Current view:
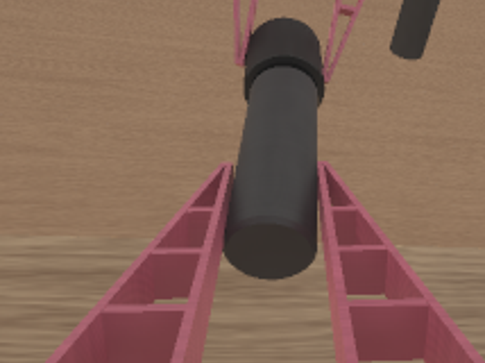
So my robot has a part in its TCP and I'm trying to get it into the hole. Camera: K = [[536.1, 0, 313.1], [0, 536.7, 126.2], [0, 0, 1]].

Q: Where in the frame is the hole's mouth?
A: (284, 90)

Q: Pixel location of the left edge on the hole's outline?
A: (251, 90)

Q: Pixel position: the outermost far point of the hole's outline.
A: (284, 117)

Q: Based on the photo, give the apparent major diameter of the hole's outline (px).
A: 66 px

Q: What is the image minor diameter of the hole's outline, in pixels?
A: 56 px

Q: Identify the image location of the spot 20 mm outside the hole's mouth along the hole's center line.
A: (284, 124)

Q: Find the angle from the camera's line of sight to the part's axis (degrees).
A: 33.4 degrees

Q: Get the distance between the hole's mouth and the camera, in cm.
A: 19.0 cm

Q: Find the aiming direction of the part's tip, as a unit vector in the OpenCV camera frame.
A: [0.01, -0.60, 0.80]

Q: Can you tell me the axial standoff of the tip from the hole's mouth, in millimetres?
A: 5 mm

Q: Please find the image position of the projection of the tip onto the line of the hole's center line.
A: (284, 98)

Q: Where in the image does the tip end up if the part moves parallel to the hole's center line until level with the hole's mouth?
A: (284, 86)

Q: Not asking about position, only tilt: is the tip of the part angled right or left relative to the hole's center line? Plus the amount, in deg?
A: right, 3.0 degrees

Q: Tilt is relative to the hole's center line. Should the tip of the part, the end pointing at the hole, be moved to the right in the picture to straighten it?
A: No

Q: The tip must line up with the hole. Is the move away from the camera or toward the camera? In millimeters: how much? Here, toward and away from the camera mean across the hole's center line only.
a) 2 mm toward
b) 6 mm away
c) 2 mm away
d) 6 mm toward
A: c

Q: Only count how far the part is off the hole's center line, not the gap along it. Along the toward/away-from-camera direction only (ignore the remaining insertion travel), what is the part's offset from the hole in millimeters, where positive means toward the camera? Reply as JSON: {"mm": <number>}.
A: {"mm": 2}
